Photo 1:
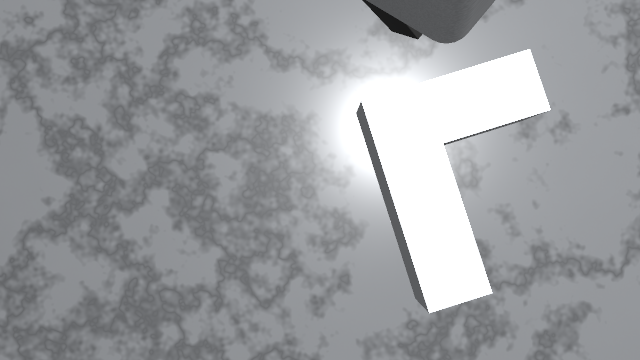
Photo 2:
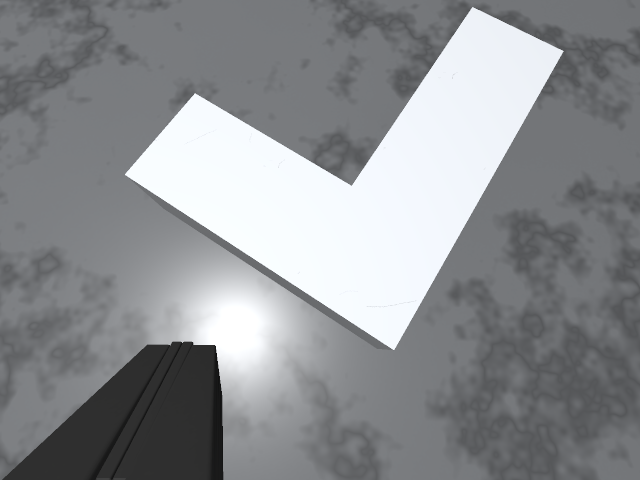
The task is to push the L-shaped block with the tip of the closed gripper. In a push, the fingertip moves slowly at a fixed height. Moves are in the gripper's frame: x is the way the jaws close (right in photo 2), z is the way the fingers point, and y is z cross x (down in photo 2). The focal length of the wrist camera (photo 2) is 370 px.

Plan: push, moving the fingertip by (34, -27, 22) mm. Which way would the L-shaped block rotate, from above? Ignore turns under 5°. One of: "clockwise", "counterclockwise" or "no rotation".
no rotation

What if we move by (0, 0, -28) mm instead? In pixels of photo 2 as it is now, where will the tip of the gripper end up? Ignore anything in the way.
(134, 479)
